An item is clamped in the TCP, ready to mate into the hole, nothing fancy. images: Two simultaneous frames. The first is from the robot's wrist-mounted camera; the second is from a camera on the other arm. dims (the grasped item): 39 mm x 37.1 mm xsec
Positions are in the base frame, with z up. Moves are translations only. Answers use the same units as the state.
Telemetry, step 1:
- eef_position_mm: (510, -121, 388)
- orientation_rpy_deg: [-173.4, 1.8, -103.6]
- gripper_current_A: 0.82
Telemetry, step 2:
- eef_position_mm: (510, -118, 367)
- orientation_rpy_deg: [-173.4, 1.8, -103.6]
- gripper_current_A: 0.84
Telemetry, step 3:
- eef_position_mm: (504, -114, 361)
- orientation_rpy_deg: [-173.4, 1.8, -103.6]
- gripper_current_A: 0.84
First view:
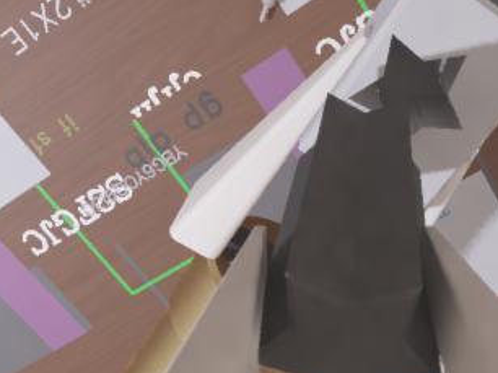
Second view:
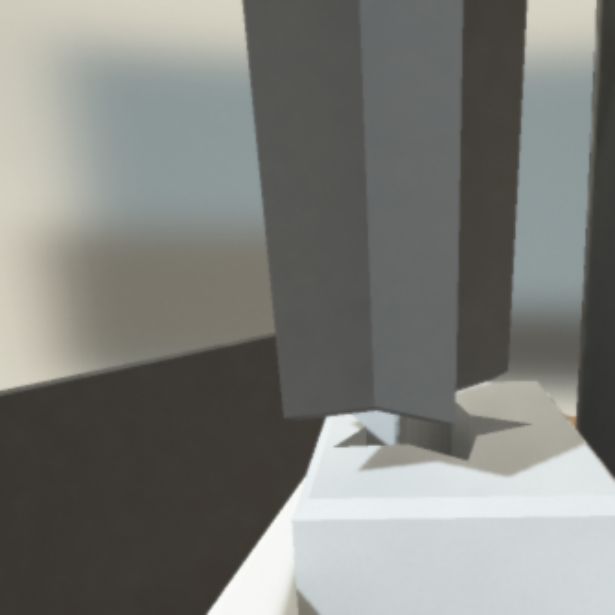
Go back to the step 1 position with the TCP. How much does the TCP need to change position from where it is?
(6, -7, 27)
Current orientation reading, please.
[-173.4, 1.8, -103.6]
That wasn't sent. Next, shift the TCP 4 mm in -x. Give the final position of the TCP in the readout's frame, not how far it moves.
(500, -114, 361)
